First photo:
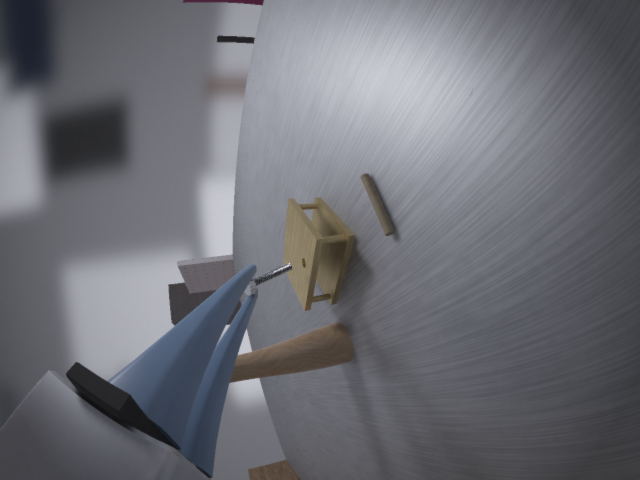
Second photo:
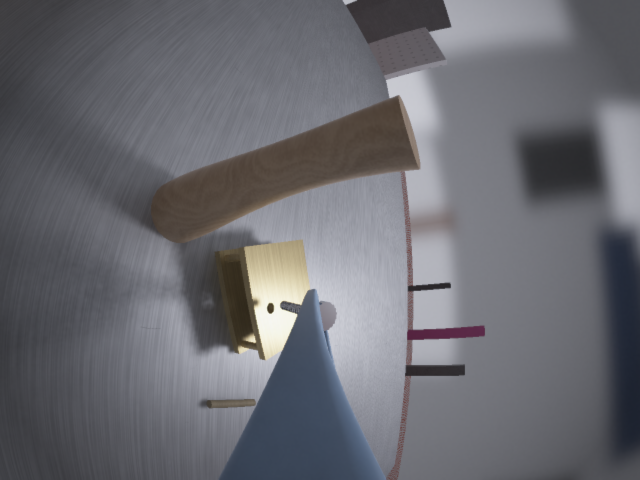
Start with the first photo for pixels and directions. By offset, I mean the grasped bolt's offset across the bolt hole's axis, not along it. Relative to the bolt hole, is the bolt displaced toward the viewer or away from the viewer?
Away from the viewer
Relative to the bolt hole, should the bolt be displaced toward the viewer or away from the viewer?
Toward the viewer
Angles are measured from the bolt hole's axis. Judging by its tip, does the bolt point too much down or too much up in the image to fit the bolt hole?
up
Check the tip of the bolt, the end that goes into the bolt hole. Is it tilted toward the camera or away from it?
Away from it
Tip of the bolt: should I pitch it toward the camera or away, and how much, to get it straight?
Toward, 17°
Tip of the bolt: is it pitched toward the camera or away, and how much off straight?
Away, 17°
